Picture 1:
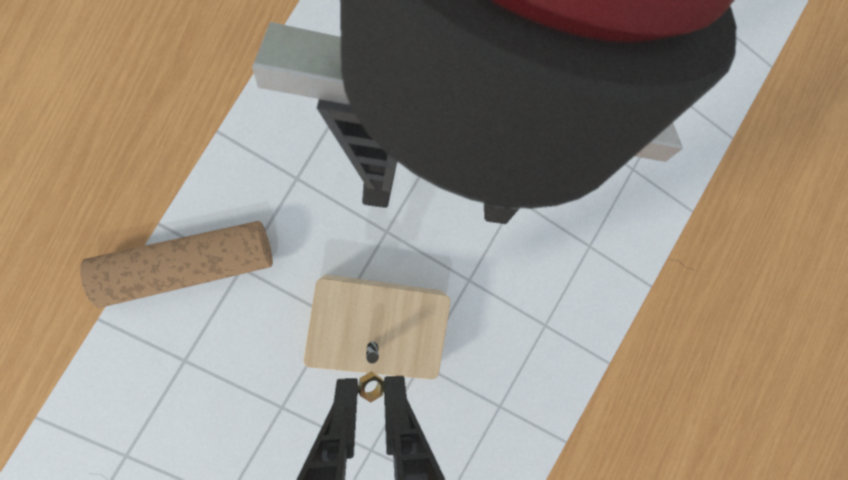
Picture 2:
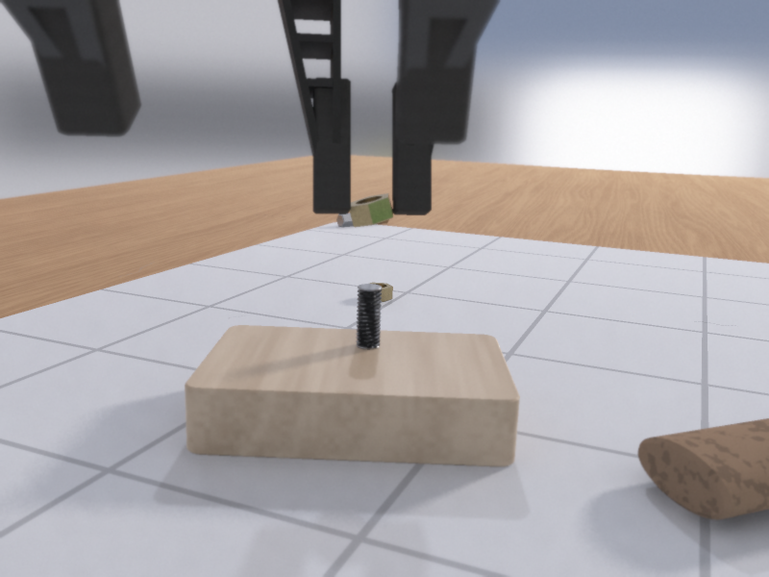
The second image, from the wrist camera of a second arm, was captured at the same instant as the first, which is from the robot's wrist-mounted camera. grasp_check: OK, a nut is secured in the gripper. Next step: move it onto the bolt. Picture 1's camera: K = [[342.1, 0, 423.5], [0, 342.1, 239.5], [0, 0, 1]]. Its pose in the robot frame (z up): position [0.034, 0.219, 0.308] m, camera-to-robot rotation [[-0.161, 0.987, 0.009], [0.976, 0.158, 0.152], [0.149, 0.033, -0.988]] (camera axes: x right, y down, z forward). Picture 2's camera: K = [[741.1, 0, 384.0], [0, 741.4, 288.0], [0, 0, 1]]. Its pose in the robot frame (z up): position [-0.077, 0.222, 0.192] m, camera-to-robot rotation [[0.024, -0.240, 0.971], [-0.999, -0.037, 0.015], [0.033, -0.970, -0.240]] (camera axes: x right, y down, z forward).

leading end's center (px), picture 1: [369, 384]
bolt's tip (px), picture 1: [372, 357]
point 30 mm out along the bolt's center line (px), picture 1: [372, 387]
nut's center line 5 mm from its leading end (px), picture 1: [372, 389]
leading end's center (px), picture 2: [374, 220]
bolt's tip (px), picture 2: [369, 286]
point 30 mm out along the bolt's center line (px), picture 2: [373, 157]
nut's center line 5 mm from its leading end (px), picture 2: [368, 200]
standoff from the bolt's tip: 14.9 mm
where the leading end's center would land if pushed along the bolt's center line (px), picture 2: [372, 281]
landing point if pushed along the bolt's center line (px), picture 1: [369, 369]

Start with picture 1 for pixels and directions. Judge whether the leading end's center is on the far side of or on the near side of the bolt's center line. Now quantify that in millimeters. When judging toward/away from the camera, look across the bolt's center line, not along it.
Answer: far side, 5.4 mm

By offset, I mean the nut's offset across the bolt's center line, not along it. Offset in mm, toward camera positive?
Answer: -5.4 mm

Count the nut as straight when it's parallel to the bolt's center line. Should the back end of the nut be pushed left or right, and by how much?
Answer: Left, 16°

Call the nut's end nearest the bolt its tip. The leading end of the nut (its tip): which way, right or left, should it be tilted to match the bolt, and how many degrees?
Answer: Right, 16°
